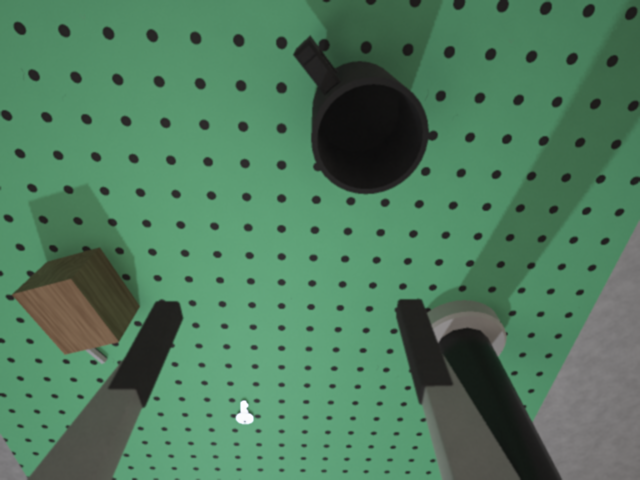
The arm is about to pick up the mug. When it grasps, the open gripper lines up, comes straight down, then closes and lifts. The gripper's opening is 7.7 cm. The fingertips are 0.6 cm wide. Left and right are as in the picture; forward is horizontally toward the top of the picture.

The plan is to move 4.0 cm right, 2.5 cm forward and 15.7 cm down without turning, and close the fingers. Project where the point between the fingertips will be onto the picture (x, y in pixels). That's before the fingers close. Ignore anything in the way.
[360, 126]

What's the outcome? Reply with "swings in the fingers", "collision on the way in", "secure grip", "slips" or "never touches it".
secure grip

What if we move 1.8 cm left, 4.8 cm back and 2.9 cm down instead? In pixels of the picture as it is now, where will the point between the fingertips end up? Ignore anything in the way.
[260, 345]

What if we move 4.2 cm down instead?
[294, 248]
